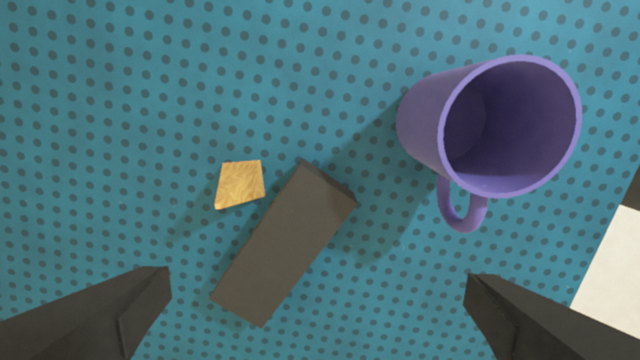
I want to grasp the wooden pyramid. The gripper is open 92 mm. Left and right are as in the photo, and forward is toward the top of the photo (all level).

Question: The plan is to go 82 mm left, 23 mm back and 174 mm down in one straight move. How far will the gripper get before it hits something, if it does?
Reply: About 157 mm
